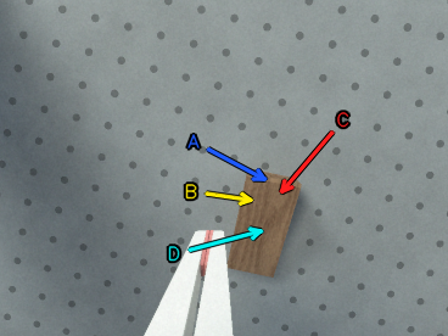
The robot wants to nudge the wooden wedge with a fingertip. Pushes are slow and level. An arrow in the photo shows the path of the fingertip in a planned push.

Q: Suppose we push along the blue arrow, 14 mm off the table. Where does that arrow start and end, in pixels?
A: From (208, 149) to (264, 179)

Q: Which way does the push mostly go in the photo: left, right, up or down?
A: right

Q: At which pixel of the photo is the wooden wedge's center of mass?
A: (264, 213)

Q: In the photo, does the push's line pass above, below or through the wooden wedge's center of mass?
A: Above it

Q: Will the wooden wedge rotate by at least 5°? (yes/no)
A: yes
